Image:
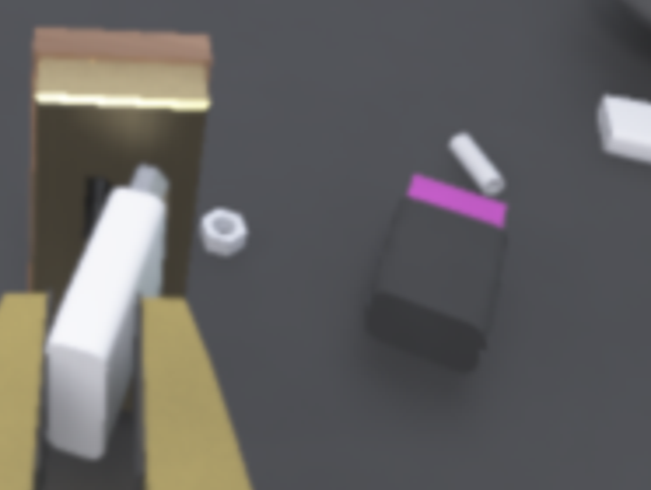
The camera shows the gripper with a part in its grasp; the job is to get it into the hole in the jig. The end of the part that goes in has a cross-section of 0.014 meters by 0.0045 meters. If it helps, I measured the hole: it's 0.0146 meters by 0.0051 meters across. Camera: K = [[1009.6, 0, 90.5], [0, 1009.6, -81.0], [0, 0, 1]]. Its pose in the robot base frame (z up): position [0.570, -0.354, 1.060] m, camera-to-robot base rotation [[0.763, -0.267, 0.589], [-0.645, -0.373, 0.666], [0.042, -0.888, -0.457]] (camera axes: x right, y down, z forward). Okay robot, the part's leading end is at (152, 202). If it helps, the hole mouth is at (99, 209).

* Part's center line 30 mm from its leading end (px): (93, 354)
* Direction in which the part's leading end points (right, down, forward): [0.31, -0.43, 0.85]
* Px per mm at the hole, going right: 5.8
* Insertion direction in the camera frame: [0.02, -0.46, 0.89]
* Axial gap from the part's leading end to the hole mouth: 11.3 mm
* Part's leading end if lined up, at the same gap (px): (97, 259)
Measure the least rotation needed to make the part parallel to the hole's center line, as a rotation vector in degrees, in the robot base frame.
[0, 0, 17]
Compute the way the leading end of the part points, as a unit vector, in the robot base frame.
[0.85, 0.52, 0.00]
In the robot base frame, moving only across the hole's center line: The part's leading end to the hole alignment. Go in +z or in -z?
-z
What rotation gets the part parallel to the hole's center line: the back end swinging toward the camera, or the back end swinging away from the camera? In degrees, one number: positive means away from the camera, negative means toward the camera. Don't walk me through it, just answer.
1
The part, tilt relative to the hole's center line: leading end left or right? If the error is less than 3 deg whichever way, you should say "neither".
Right
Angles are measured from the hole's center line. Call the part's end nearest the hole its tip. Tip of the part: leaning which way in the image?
Right
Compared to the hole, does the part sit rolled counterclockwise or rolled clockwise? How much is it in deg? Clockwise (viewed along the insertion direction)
Counterclockwise, 1 deg
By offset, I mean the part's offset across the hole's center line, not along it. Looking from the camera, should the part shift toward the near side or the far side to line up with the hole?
Far side
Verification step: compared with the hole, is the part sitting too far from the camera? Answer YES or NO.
NO
